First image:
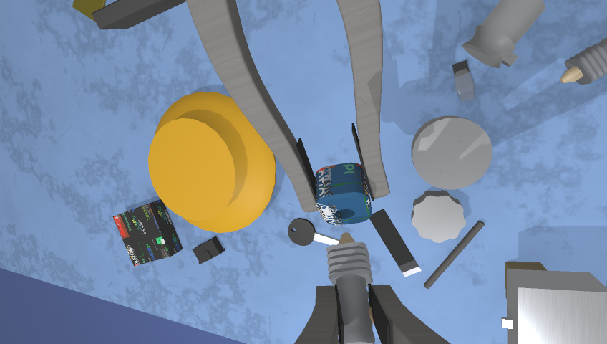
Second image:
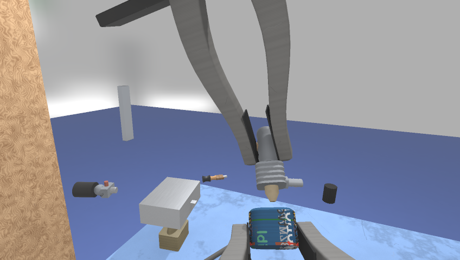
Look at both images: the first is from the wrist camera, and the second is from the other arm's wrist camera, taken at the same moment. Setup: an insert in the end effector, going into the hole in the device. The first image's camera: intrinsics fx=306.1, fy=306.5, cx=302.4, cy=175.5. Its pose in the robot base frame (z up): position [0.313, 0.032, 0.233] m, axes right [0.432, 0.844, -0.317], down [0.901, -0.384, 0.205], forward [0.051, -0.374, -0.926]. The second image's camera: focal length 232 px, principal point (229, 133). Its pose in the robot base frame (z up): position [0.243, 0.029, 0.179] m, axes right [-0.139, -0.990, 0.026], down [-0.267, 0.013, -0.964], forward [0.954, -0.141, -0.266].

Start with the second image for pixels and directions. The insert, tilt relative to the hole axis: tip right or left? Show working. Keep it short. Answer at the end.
Tip at (272, 201)
30 mm back along its center line: (267, 151)
If it were straight, that would be at (269, 152)
The difference has a component of 1.8 px left
At about 1.65 px/mm, that's 1.8 / 1.65 = 1.1 mm
Its back end leans asin(1.1 / 30) = 2° that way, so its tip points right
=> Right
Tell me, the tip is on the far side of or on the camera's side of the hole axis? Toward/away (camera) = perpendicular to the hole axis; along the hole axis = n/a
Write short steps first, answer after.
The second image: tip at (272, 201), hole at (272, 213)
The first image: tip at (345, 234), hole at (344, 214)
Let g be the gap along the axis, d the offset away from the second image's camera, and s the offset to the right in the second image
s ≈ 0.9 mm
In the second image it looks 6.2 mm out along the axis: 0.98 g - 0.19 d = 6.2
In the first image it looks 8.5 mm out along the axis: 0.89 g + 0.46 d + 0.05 s = 8.5
Solving: g = 7.2 mm, d = 4.5 mm
=> Far side
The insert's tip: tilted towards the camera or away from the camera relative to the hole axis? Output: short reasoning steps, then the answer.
Tip at (272, 201)
30 mm back along its center line: (267, 151)
If it were straight, that would be at (269, 152)
The difference has a component of 1.2 px towards the camera
At about 0.7 px/mm, that's 1.2 / 0.7 = 1.7 mm
Its back end leans asin(1.7 / 30) = 3° that way, so its tip points away from the camera
=> Away
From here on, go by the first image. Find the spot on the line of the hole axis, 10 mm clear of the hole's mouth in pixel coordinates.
(346, 235)
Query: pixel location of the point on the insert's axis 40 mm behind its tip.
(357, 335)
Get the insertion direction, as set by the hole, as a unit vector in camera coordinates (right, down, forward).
[0.00, -0.82, 0.57]
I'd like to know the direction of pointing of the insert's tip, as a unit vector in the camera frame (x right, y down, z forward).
[-0.02, -0.78, 0.62]
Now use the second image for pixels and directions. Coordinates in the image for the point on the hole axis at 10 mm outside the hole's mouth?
(270, 194)
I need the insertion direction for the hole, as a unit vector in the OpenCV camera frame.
[-0.02, 0.86, -0.50]
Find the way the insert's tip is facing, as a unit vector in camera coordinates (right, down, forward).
[0.02, 0.89, -0.46]
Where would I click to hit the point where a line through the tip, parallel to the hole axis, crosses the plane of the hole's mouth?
(273, 215)
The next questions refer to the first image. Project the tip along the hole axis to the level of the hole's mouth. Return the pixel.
(344, 219)
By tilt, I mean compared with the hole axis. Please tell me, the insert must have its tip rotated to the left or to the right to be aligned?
To the right.
